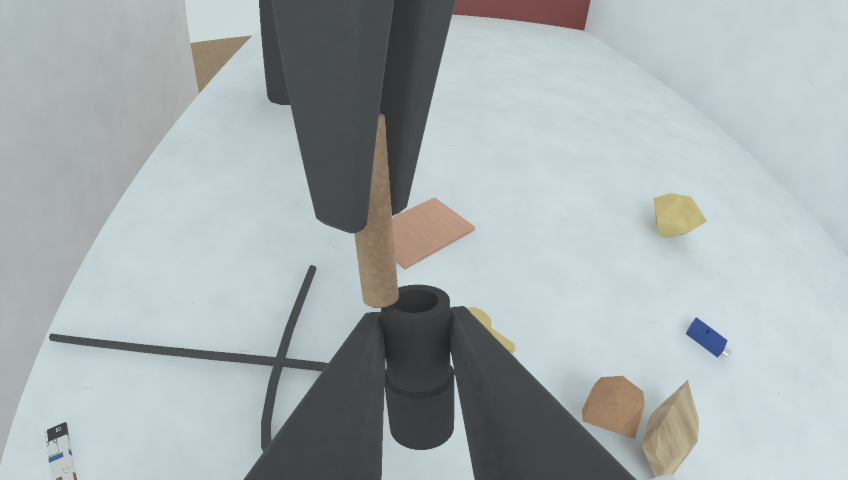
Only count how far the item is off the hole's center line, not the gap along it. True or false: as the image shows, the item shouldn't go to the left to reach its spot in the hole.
True
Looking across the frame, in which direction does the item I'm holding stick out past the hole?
To the left.
